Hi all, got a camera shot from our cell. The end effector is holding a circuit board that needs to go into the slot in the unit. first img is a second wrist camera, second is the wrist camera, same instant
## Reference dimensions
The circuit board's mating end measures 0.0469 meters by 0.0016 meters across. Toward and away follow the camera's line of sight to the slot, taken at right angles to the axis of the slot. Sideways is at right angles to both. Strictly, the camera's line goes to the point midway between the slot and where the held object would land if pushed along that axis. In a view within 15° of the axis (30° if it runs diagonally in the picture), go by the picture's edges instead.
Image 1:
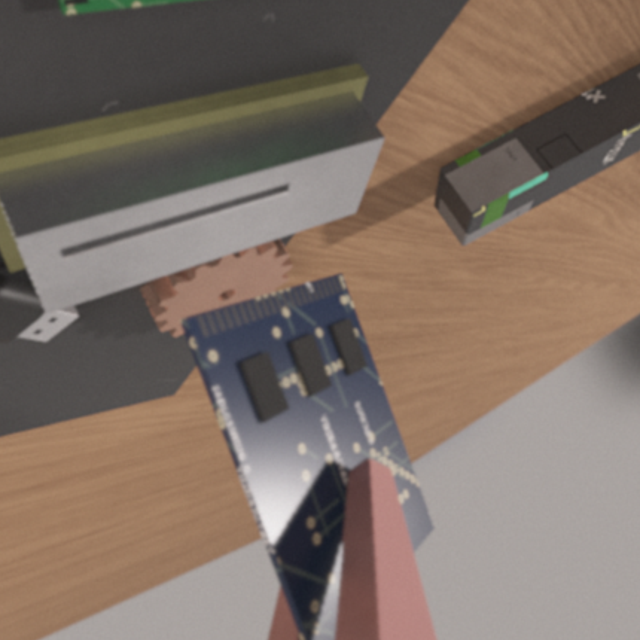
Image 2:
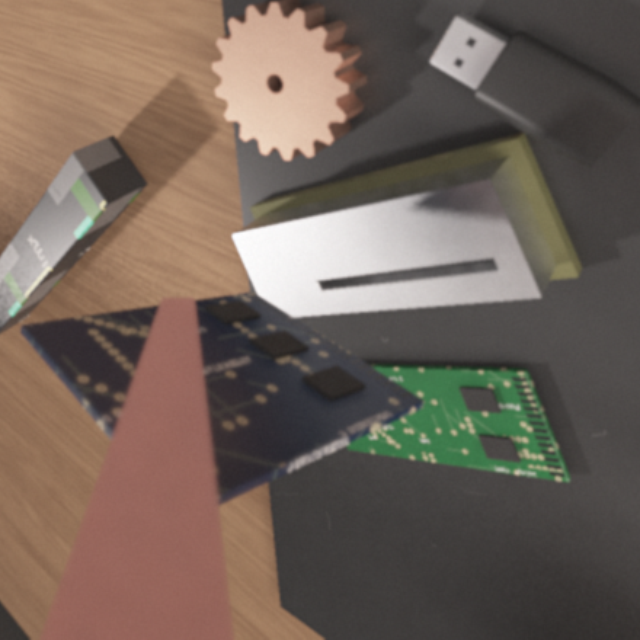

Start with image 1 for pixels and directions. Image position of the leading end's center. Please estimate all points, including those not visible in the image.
x=273, y=292
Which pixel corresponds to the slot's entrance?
x=184, y=218
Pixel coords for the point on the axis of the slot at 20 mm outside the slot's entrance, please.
x=227, y=298
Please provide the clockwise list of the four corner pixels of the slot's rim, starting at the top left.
x=60, y=250, x=290, y=183, x=288, y=192, x=63, y=259
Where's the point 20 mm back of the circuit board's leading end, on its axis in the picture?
x=309, y=390
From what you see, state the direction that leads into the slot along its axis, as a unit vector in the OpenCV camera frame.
[-0.49, -0.82, 0.29]
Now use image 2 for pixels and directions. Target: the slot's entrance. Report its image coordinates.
x=397, y=276
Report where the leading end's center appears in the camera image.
x=328, y=342
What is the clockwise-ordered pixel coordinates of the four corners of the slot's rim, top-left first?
x=316, y=280, x=493, y=258, x=499, y=271, x=320, y=290
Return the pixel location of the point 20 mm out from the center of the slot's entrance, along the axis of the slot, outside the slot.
x=359, y=320
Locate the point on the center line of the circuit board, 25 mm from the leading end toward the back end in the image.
x=251, y=362
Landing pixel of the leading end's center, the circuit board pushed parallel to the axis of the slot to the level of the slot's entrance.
x=374, y=290
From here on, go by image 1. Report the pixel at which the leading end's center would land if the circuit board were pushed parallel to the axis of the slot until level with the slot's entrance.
x=220, y=199
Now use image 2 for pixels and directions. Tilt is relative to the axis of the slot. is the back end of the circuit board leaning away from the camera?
no
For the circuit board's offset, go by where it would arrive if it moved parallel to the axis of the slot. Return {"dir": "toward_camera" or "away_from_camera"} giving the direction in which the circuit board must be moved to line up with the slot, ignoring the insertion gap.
{"dir": "toward_camera"}
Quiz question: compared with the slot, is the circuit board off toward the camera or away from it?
Away from it
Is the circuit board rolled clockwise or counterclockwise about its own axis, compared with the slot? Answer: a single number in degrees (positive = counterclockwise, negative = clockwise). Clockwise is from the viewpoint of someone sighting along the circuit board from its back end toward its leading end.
-31
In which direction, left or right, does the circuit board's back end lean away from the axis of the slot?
left
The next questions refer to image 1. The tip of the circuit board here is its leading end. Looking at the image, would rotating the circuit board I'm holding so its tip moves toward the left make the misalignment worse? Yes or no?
No
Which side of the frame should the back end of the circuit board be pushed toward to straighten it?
Right
